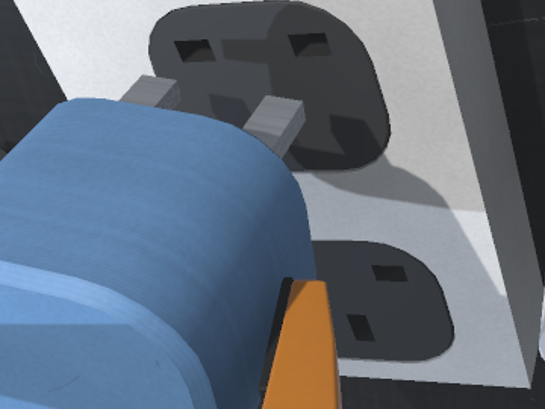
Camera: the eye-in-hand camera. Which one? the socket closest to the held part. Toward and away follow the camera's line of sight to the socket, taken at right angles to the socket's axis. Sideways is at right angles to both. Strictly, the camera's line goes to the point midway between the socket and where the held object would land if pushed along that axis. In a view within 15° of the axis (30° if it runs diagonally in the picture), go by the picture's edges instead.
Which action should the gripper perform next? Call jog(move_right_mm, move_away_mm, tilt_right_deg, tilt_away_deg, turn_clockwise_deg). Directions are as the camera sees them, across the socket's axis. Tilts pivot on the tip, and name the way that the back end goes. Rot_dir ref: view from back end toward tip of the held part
jog(0.7, -3.6, 2, -1, -12)
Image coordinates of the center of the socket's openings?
(269, 93)
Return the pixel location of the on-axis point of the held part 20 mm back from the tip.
(173, 223)
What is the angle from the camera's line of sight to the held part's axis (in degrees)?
50
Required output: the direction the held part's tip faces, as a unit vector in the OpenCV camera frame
[0.26, -0.57, 0.78]
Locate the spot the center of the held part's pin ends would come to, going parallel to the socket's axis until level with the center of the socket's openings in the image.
(257, 103)
